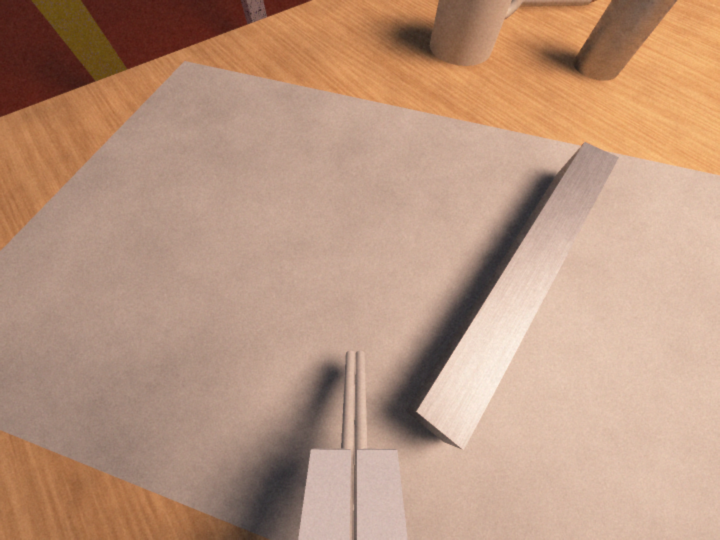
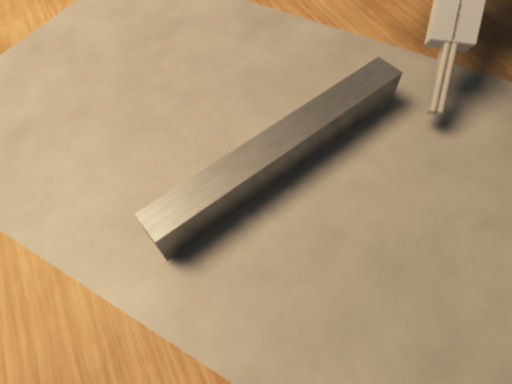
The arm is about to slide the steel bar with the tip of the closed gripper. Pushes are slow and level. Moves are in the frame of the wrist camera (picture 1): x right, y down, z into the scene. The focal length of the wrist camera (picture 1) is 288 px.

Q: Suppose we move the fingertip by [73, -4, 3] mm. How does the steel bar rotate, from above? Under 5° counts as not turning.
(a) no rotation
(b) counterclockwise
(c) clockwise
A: b

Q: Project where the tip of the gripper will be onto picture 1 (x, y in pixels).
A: [486, 351]

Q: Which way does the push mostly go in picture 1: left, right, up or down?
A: right

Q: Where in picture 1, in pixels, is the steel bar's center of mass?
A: [525, 268]
